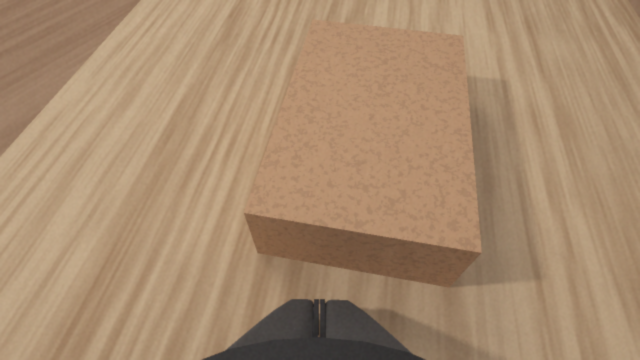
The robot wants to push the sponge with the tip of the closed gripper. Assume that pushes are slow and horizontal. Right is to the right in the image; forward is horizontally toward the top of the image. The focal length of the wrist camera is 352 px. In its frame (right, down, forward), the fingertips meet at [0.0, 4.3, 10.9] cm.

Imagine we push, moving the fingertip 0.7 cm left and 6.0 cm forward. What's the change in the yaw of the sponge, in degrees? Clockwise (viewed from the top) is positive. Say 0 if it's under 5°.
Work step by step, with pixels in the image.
The push goes from [319, 318] to [301, 165].
In the image, it goes mostly up.
The center of mass is at [370, 133]. Projected to the push's height, it's at [368, 144].
The push's line passes left of the center of mass.
Pushing up, left of the center of mass, turns it clockwise.
Answer: 18

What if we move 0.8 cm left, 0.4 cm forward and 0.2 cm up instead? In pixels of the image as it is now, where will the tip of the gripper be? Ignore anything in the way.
[294, 302]

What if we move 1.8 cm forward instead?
[319, 263]

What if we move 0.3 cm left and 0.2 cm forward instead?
[309, 312]
